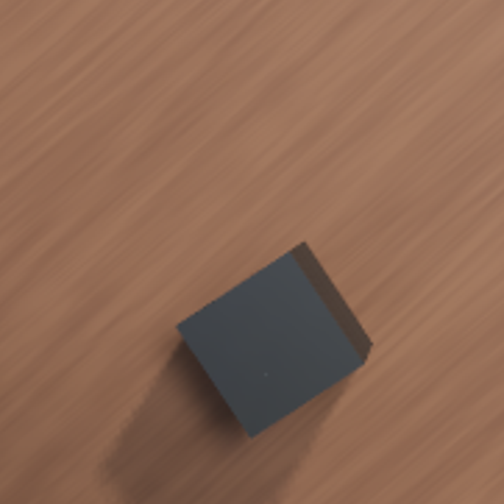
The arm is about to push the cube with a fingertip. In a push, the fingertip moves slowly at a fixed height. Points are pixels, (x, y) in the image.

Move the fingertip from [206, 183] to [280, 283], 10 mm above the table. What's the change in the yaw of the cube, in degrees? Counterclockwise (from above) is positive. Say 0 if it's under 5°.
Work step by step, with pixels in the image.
In the image, it goes mostly down.
The center of mass is at [279, 335].
The push's line passes right of the center of mass.
Pushing down, right of the center of mass, turns it clockwise.
Answer: -33
